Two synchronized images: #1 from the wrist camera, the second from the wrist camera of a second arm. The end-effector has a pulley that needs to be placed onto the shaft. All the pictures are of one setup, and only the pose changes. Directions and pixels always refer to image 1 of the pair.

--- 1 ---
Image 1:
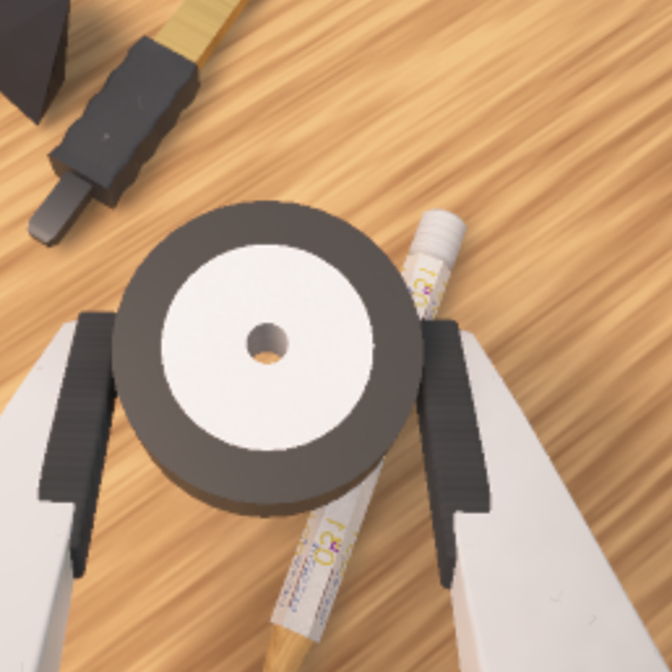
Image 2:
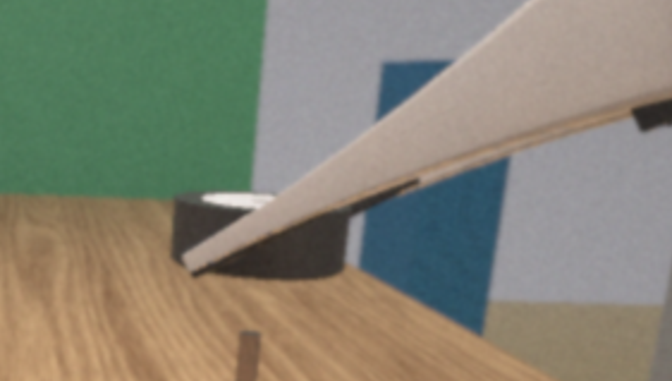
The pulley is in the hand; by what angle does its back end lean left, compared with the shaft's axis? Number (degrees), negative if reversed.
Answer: 0
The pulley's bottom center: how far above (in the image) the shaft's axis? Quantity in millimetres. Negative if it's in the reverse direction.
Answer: 0.0
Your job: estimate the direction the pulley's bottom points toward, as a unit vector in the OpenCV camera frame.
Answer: [0.00, 0.39, 0.92]

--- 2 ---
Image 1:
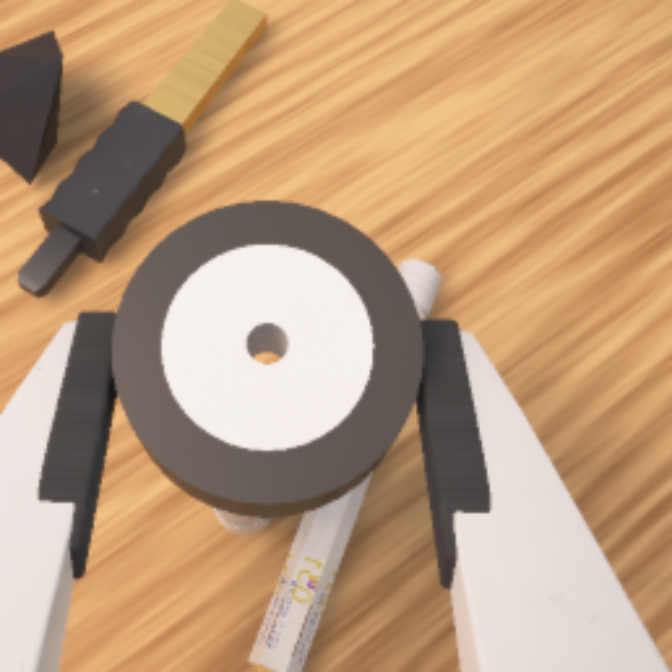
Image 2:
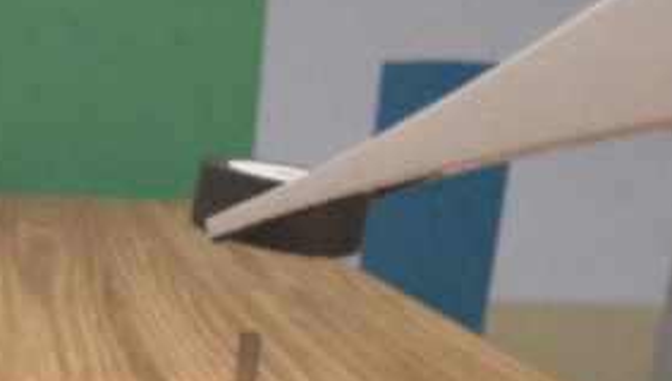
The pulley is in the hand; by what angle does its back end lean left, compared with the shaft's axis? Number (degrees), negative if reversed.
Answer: 0
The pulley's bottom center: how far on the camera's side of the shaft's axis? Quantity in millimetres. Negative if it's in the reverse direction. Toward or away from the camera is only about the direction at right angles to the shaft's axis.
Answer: 2.3
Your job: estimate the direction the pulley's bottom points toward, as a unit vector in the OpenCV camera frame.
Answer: [0.00, 0.39, 0.92]
